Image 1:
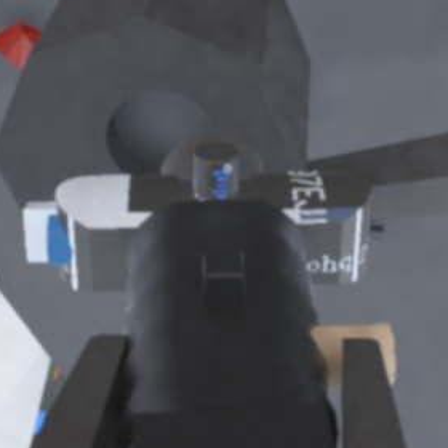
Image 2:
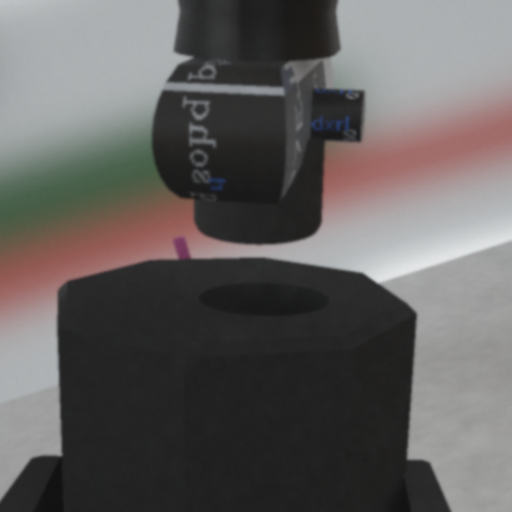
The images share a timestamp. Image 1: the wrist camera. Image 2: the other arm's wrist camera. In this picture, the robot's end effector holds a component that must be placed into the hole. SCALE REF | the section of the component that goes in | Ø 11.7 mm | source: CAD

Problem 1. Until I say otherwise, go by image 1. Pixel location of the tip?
(212, 177)
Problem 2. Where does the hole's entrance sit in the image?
(161, 140)
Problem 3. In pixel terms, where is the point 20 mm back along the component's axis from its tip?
(219, 282)
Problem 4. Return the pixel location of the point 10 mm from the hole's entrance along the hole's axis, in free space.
(149, 184)
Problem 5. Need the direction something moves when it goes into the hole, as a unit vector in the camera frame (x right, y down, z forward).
[0.01, -0.47, 0.88]
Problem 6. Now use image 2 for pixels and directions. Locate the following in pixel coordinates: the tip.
(257, 226)
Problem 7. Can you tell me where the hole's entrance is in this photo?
(264, 298)
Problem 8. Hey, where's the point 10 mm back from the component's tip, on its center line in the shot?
(259, 116)
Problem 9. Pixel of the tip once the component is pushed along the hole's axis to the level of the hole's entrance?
(256, 316)
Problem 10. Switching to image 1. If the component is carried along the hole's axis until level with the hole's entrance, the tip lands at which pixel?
(219, 140)
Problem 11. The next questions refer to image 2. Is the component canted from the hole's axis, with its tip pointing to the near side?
no
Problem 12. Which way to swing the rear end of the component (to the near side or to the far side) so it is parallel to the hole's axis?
far side
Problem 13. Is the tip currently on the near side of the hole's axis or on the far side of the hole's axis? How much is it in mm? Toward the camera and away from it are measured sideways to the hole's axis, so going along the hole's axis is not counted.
6.8 mm to the near side
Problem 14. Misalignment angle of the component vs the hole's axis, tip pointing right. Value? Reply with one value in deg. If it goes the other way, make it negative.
1
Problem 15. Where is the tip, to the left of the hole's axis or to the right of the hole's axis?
left
